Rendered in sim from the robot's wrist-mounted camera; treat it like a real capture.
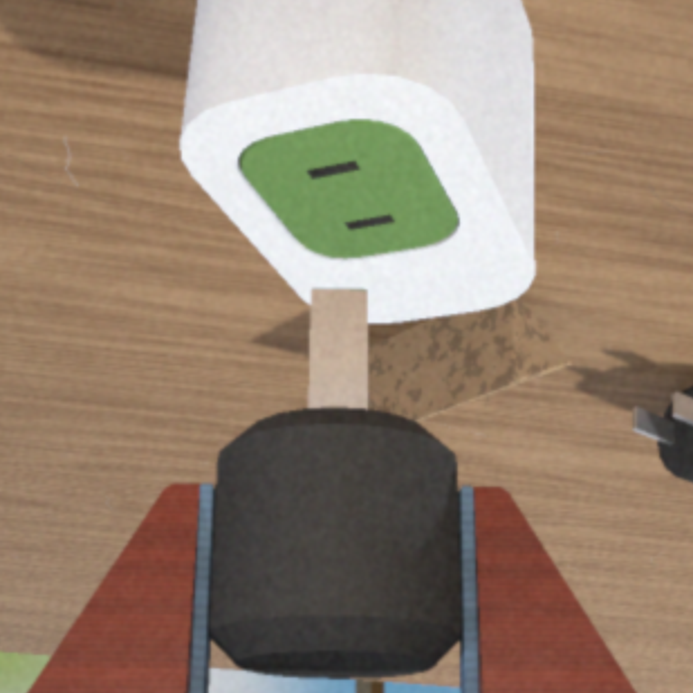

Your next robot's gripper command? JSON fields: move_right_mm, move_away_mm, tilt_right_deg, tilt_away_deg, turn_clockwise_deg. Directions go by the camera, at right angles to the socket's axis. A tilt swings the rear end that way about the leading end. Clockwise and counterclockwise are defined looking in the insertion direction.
{"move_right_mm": 0.7, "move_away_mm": 10.8, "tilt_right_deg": -3, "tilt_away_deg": -2, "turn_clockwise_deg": -23}
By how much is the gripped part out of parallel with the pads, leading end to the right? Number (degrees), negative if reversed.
0
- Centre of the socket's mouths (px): (352, 197)
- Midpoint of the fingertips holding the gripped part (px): (337, 490)
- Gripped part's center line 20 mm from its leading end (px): (337, 478)
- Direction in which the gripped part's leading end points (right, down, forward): [0.00, -0.95, 0.31]
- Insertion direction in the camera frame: [0.05, -0.94, 0.34]
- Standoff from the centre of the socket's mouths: 23.2 mm
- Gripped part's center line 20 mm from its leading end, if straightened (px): (329, 476)
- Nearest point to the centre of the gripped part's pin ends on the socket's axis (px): (342, 355)
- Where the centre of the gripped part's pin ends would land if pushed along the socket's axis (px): (349, 147)
